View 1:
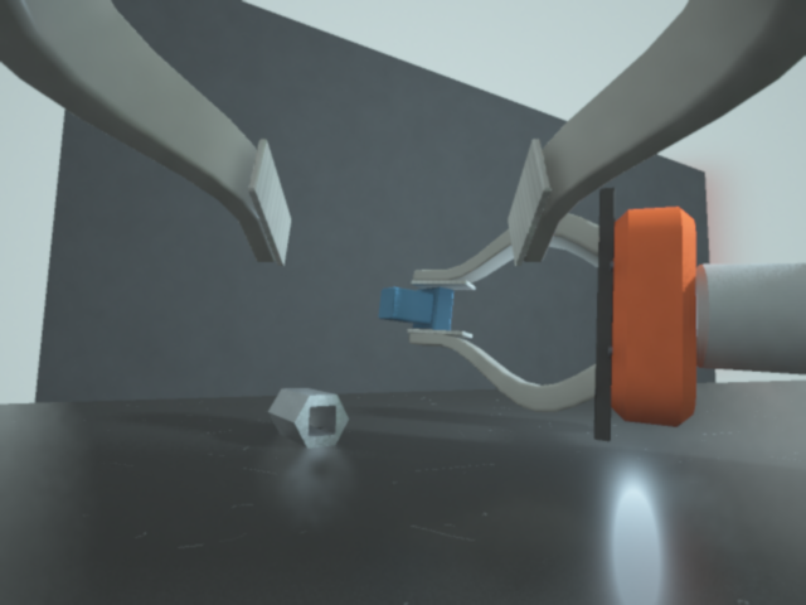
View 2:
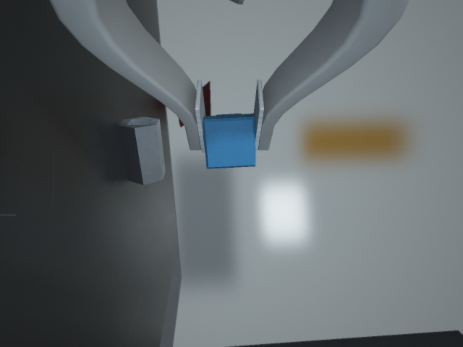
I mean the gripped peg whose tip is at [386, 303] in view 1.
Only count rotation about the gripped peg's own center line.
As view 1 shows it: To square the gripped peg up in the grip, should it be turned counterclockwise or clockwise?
counterclockwise
